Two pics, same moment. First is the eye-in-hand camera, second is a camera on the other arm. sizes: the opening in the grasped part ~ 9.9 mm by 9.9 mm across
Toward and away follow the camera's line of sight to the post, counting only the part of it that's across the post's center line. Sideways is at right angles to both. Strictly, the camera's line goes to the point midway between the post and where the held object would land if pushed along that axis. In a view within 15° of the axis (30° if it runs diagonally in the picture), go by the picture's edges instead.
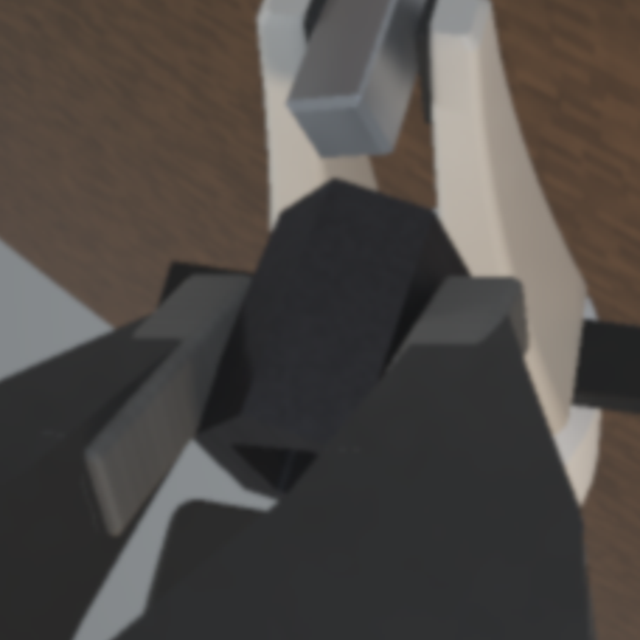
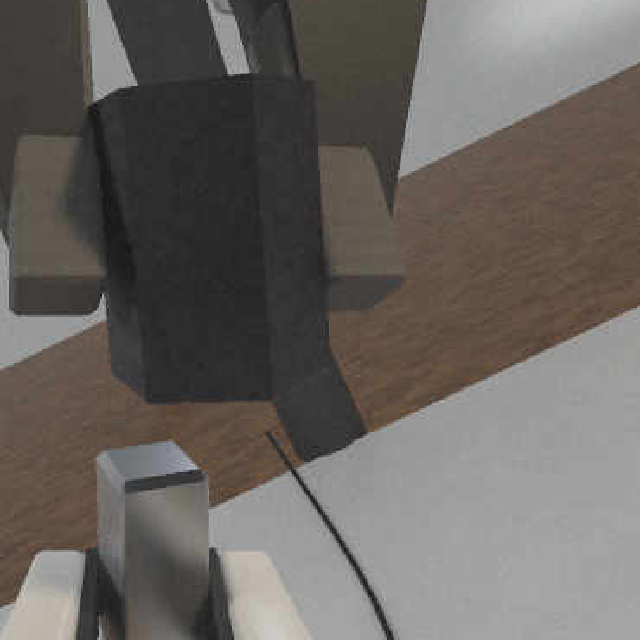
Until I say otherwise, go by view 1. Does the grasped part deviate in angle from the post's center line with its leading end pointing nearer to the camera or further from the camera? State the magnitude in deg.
0°
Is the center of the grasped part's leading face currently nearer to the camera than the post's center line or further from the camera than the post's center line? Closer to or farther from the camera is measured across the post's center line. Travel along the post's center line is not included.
further
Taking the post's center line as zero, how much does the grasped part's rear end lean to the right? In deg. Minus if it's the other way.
-4
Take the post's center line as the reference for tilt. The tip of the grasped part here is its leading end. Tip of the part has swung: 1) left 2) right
2
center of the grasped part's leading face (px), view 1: [376, 241]
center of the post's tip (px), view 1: [337, 133]
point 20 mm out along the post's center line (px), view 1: [285, 295]
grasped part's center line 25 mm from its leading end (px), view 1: [300, 458]
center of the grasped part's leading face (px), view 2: [217, 373]
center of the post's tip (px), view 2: [150, 459]
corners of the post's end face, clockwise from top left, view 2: [103, 450], [172, 440], [200, 469], [124, 481]
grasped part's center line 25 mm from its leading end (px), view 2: [197, 110]
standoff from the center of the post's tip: 10 mm
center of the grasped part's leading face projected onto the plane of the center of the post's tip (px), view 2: [217, 473]
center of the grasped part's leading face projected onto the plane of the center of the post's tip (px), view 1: [399, 162]
